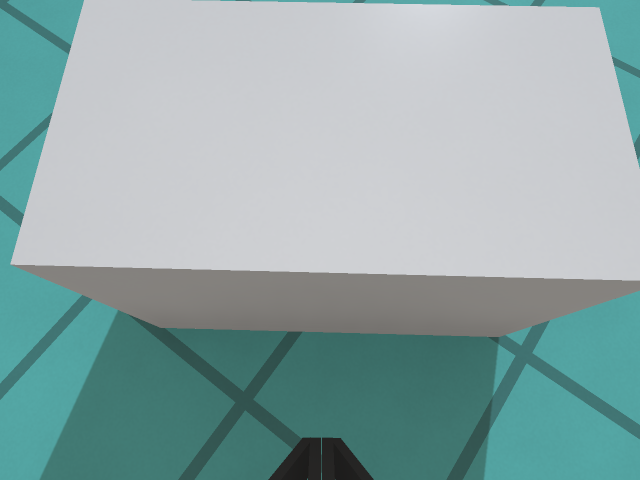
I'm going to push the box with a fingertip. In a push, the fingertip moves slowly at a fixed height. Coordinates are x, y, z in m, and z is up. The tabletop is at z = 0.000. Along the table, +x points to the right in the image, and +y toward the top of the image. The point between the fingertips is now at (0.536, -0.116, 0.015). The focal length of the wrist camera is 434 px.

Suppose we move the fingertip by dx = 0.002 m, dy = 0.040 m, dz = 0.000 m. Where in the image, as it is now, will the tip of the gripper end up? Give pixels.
(329, 266)

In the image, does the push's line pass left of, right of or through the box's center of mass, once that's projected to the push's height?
Through it

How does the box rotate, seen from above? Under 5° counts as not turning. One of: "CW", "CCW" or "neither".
neither

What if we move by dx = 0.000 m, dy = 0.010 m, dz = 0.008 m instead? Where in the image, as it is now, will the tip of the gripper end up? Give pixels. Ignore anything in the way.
(321, 402)

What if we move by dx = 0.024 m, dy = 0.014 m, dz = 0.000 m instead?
(428, 381)

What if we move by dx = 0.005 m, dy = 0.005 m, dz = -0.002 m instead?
(344, 425)

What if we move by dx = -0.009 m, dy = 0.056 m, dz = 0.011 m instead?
(283, 185)
